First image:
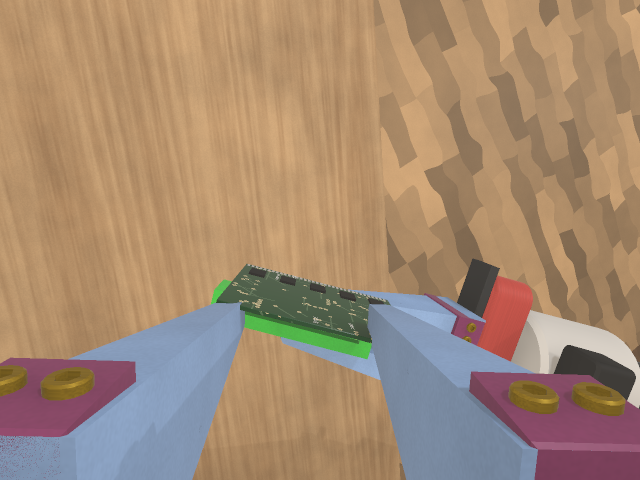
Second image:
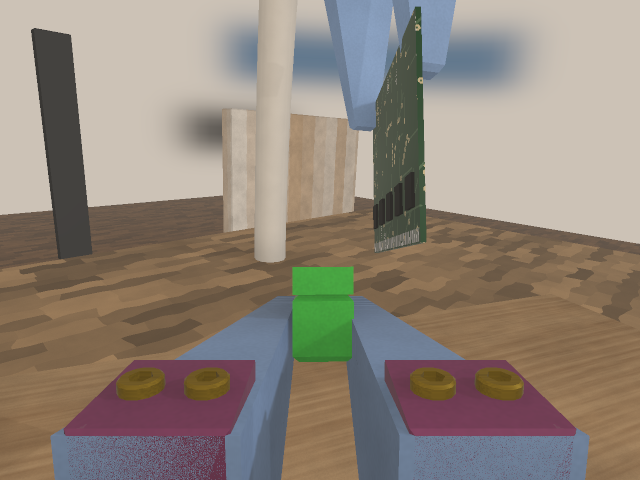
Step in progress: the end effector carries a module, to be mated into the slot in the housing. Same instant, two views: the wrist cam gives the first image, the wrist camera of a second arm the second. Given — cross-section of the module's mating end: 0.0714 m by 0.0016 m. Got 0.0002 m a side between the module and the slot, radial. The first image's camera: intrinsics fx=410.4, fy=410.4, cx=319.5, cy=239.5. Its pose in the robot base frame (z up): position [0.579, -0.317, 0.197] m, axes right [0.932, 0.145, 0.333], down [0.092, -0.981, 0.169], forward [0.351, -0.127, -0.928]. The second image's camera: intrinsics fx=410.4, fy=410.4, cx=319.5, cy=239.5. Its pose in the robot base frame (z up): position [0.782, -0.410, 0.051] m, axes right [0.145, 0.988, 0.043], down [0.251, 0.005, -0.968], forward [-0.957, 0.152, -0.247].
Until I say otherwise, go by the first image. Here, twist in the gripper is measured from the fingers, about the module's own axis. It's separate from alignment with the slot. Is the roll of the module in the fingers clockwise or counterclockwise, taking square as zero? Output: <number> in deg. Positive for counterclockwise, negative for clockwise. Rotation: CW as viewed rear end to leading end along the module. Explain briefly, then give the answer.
Across its leading end, its midline runs from (249, 265) to (384, 300)
Square in the fingers, that would run from (247, 280) to (386, 285)
So it's rolled about 13° clockwise
So: -13
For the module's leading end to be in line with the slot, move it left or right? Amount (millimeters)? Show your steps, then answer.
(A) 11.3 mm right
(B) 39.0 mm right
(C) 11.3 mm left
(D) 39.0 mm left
Leading end at (317, 283), slot at (292, 324)
Gap along the axis ≈ 6.1 mm
Pushed straight in, it lands at (317, 280)
Its miss has a component of 22.3 px right
Scale that way ≈ 1.97 px/mm
Offset = 22.3 / 1.97 = 11.3 mm
So: C
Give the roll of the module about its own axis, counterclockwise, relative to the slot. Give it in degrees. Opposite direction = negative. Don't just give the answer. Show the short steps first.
Across its leading end, its midline runs from (249, 265) to (384, 300)
Matched to the slot, that would run from (249, 265) to (384, 301)
So it's rolled about 0°
So: 0
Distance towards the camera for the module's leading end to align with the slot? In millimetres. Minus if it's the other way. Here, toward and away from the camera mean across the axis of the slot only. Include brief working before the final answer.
The first image: leading end at (317, 283), slot at (292, 324)
The second image: leading end at (394, 249), slot at (319, 267)
Let g be the gap along the axis, d the offset away from the first image's camera, and s the offset to the right in the first image
s ≈ 11.3 mm
In the first image it looks -21.3 mm out along the axis: 0.33 g + 0.94 d - 0.07 s = -21.3
In the second image it looks 6.1 mm out along the axis: 1.0 g = 6.1
Solving: g = 6.1 mm, d = -24.0 mm
So: -24.0
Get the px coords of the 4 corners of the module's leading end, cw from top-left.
(249, 264), (384, 299), (383, 302), (248, 267)
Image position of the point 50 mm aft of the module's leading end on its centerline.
(319, 315)
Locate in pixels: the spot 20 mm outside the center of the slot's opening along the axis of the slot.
(290, 339)
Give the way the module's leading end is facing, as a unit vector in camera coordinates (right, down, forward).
[-0.02, -0.13, 0.99]
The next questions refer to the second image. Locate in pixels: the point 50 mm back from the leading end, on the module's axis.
(391, 107)
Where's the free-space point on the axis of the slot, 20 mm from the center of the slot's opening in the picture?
(318, 211)
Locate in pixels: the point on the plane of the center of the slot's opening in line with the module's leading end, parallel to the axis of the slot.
(394, 266)
